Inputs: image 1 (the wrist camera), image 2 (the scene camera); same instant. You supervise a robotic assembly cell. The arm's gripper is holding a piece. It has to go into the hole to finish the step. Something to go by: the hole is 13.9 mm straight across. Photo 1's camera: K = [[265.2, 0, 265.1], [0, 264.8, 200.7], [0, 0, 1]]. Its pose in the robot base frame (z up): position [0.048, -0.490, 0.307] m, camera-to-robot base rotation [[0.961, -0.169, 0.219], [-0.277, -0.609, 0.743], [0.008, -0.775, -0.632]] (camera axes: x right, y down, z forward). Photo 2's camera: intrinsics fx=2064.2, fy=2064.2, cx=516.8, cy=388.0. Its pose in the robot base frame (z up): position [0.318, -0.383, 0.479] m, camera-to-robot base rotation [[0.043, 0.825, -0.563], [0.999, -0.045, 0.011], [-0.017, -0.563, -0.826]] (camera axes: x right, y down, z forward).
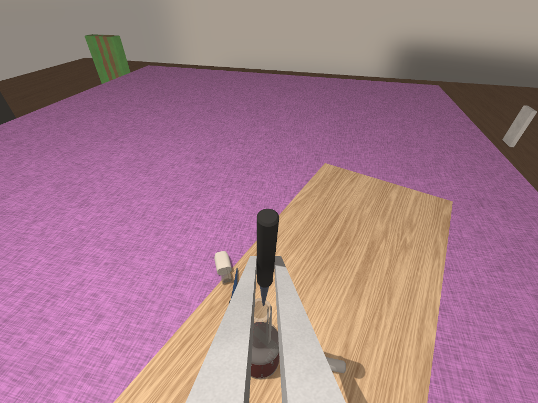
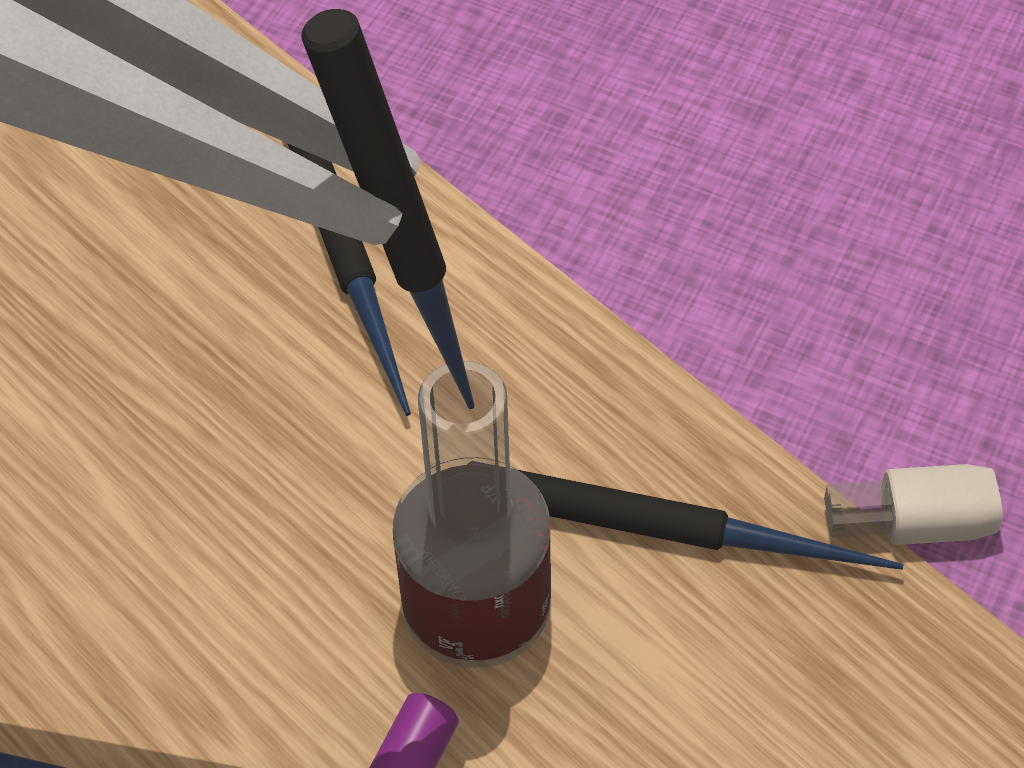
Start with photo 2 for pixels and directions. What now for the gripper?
Swing the piece's rear end 10.2° right and 2.3° to the near side, pivoting on its tip. Shift the piece 4 mm to the far side. Then guide it straight in.
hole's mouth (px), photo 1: [259, 309]
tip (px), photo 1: [263, 305]
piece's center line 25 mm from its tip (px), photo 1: [264, 292]
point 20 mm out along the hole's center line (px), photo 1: [259, 294]
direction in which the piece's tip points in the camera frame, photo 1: [-0.02, 0.65, 0.76]
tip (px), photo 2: [471, 406]
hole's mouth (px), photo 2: [462, 396]
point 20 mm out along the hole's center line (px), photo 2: [458, 341]
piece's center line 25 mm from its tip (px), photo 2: [444, 335]
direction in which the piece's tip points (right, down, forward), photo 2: [0.20, 0.57, 0.79]
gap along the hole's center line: 1 mm
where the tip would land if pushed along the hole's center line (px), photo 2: [471, 409]
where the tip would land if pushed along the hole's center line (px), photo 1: [263, 306]
